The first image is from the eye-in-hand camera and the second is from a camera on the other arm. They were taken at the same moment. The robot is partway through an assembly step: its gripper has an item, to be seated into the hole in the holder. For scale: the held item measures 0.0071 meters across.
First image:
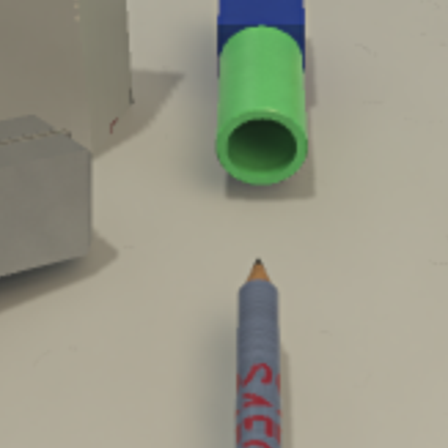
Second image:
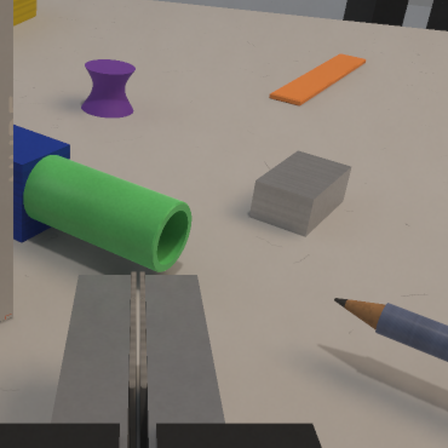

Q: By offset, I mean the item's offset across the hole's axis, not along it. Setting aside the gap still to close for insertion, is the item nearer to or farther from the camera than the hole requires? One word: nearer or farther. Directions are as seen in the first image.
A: nearer
